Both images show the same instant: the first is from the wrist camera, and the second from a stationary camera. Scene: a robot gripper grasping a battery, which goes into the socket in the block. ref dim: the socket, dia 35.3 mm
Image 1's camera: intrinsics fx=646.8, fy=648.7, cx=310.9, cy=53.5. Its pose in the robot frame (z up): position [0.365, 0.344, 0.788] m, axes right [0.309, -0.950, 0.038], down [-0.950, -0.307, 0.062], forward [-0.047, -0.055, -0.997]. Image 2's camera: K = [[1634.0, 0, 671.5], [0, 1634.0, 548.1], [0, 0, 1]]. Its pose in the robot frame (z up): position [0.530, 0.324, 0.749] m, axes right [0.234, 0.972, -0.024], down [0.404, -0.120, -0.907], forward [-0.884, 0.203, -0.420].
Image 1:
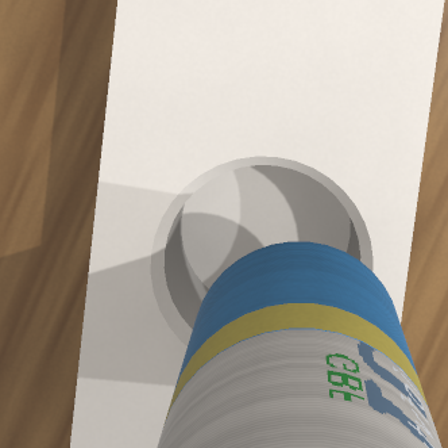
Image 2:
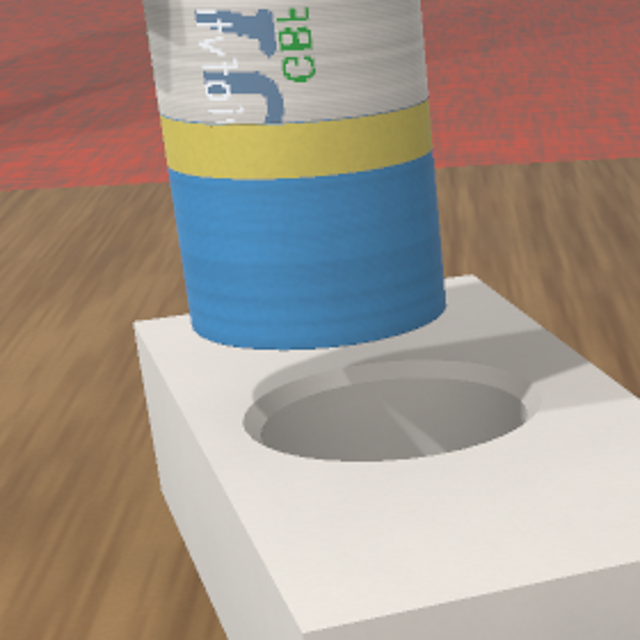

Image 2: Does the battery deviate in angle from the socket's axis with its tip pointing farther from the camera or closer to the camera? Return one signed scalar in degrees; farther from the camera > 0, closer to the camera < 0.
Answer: -1.2
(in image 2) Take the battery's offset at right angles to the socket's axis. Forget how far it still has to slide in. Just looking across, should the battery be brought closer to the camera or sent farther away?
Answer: closer
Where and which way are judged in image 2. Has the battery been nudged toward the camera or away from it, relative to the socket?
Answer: Away from it
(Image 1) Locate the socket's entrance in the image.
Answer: x=262, y=266
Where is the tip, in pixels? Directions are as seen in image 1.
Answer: x=297, y=341
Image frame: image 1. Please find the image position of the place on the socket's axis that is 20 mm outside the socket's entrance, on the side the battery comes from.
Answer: x=257, y=319
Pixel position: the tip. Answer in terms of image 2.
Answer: x=321, y=315
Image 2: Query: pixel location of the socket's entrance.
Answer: x=393, y=406
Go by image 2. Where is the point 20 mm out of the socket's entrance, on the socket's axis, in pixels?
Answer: x=378, y=259
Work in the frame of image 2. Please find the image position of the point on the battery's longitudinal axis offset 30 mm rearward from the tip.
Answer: x=293, y=81
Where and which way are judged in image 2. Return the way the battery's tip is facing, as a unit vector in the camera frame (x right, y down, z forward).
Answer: [0.03, 0.92, 0.40]
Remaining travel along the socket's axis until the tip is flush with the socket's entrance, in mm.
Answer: 11.7 mm
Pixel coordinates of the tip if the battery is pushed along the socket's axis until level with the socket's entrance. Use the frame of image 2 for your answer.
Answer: x=331, y=399
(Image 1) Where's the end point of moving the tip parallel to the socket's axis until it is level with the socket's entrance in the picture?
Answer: x=296, y=307
